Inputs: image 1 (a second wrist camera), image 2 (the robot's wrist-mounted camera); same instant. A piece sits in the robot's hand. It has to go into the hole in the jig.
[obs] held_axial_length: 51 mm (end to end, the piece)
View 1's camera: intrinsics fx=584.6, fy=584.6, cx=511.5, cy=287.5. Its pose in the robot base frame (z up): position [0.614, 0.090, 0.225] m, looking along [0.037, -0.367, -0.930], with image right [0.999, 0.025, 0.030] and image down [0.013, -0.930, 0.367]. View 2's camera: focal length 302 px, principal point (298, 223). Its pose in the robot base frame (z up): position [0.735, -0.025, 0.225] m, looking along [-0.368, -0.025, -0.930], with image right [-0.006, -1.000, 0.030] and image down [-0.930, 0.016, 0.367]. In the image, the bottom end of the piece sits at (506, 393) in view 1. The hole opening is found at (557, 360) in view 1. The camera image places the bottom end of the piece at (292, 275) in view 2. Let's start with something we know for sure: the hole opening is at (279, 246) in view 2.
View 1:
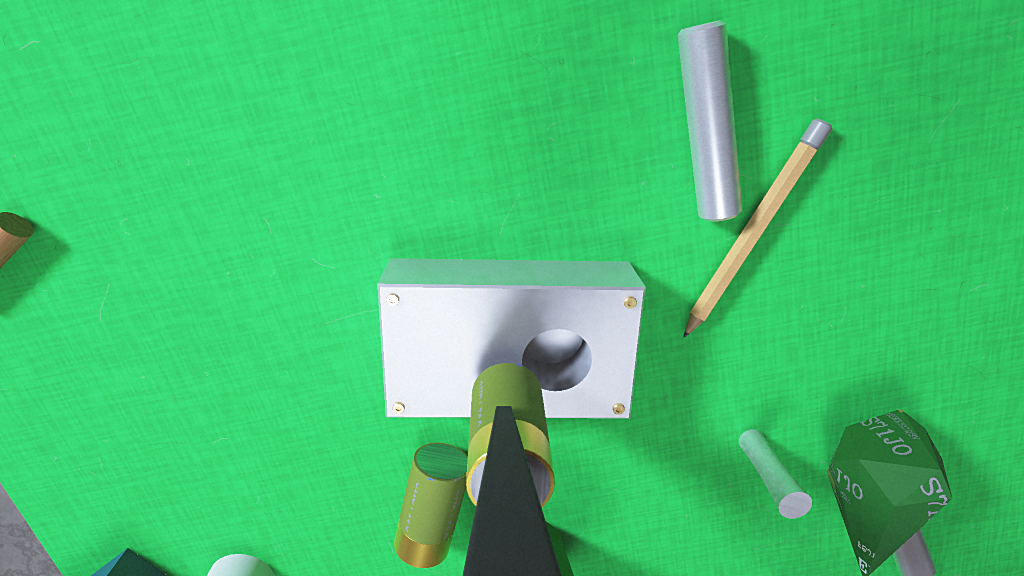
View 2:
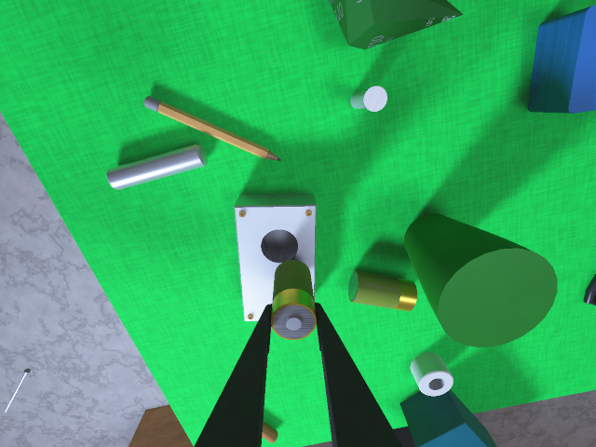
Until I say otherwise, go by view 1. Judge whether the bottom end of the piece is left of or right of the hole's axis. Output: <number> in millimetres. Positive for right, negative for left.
-20

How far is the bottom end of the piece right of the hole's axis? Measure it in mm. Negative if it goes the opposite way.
-20
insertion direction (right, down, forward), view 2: [-0.03, -0.37, 0.93]
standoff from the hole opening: 9 mm
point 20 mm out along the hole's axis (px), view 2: (278, 259)
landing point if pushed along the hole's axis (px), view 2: (292, 269)
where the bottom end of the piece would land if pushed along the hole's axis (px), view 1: (506, 381)
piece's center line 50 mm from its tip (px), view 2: (293, 322)
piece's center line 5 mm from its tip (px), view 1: (507, 400)

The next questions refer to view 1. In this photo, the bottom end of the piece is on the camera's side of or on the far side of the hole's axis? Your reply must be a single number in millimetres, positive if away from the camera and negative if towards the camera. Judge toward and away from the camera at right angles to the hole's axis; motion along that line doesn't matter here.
6

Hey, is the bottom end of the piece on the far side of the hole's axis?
yes
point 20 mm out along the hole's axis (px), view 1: (562, 388)

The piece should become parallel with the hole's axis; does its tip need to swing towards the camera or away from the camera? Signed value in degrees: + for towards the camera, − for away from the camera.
0.0
